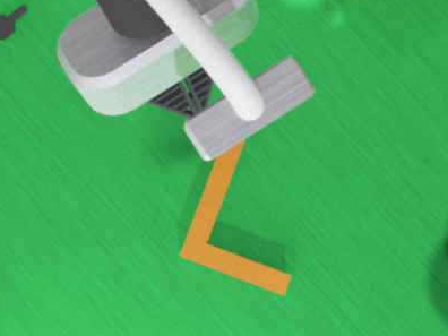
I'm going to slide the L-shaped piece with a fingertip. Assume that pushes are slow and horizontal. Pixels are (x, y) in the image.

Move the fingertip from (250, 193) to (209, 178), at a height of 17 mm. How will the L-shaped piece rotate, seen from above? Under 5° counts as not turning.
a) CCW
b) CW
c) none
a
